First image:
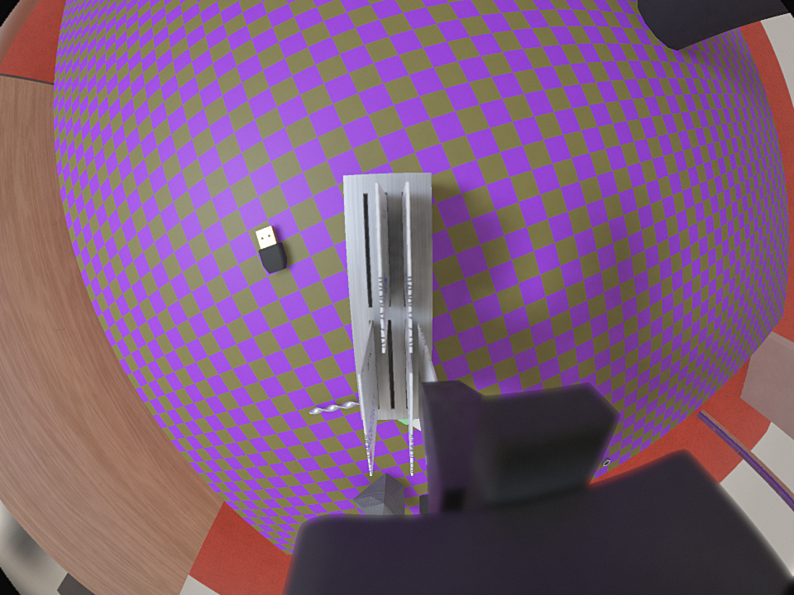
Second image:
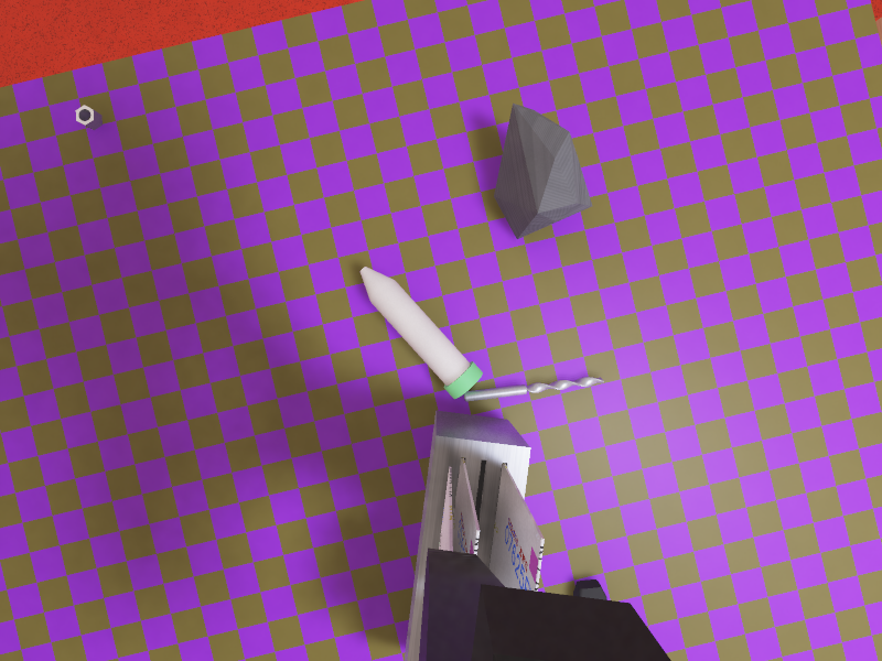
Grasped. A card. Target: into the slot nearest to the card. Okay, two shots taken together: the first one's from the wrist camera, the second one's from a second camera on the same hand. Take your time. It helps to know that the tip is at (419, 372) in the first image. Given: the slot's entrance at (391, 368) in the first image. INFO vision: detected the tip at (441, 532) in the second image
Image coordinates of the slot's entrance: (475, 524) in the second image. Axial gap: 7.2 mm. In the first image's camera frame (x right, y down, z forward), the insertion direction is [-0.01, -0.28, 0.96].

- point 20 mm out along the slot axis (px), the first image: (390, 388)
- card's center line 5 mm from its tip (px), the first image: (420, 377)
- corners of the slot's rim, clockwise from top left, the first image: (387, 320), (390, 320), (394, 408), (391, 408)
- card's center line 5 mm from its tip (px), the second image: (441, 540)
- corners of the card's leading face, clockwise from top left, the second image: (448, 469), (451, 470), (435, 595), (432, 594)
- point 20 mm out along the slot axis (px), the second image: (482, 556)
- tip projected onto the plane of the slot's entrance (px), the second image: (441, 522)
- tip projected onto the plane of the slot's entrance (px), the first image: (418, 366)

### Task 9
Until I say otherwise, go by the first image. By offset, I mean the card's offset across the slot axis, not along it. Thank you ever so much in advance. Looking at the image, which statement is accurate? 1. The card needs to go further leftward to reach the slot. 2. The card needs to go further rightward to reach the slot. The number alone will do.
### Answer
1

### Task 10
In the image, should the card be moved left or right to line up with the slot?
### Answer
Left
